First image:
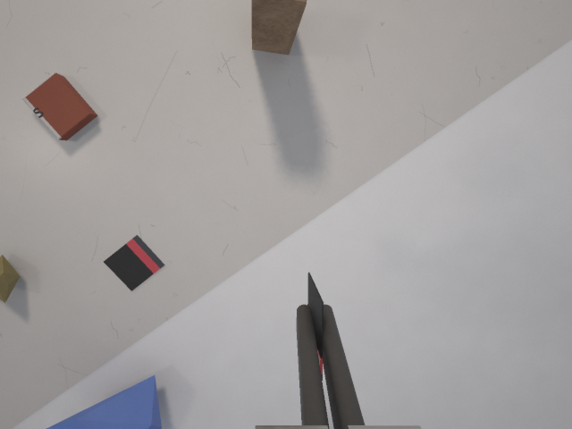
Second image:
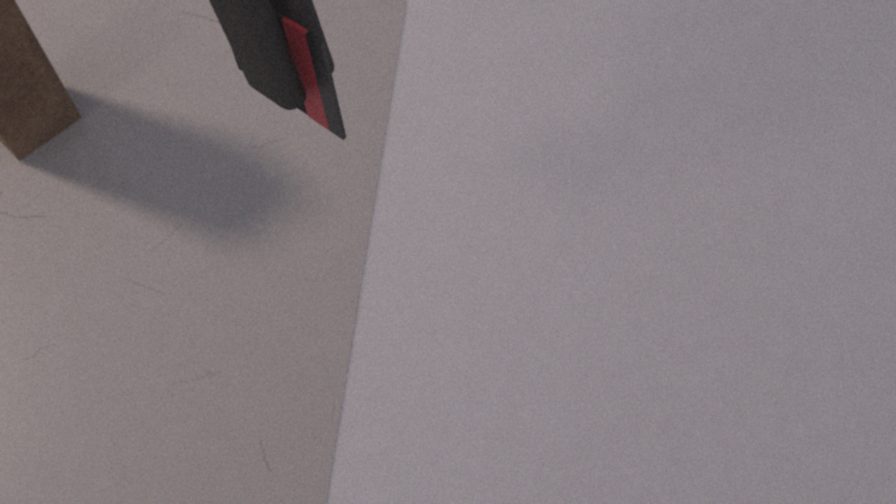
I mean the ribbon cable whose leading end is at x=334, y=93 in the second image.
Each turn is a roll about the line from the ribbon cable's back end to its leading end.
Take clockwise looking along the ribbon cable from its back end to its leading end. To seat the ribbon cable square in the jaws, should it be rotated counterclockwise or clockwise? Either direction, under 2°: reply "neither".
clockwise
